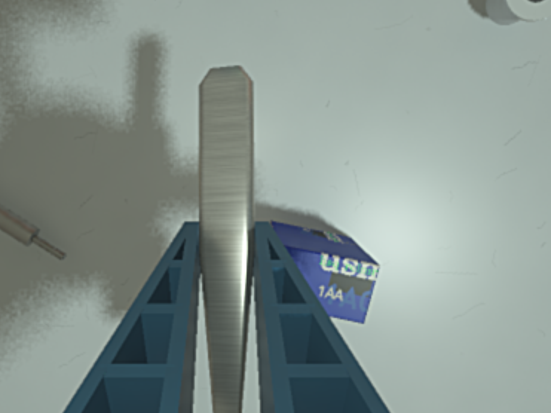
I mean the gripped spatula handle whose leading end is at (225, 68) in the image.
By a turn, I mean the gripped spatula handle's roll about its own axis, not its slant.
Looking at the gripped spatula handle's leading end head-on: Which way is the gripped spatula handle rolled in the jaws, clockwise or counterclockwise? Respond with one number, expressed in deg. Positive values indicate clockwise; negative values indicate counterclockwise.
14
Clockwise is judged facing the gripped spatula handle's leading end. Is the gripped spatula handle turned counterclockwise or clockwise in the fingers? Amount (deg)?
clockwise, 14°
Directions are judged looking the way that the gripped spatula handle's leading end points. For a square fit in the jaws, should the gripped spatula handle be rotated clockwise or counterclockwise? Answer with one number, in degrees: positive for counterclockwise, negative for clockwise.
-14
